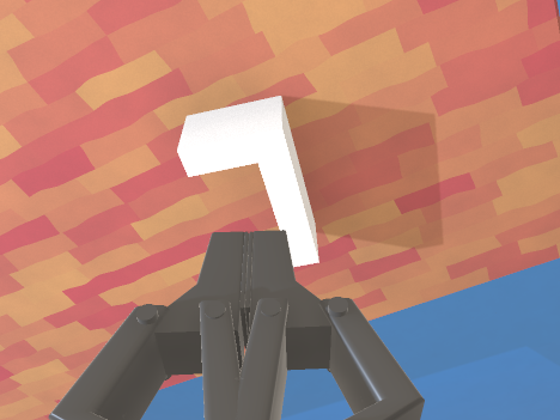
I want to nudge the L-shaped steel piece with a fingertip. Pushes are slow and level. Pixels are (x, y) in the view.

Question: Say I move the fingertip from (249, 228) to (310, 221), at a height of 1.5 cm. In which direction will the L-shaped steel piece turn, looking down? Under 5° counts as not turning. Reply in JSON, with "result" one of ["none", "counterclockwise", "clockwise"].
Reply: {"result": "counterclockwise"}

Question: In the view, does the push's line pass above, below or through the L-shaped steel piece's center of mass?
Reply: Below it

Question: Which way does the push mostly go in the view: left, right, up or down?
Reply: right
